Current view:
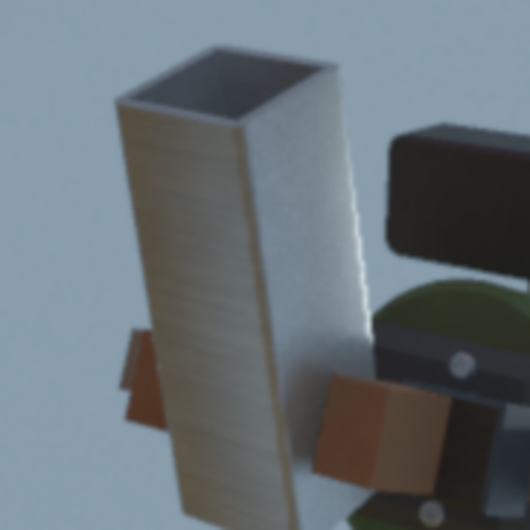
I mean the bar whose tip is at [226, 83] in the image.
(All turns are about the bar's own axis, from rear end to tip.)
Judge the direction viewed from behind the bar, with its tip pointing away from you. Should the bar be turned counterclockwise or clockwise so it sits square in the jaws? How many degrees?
clockwise, 4 degrees
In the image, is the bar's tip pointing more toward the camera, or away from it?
toward
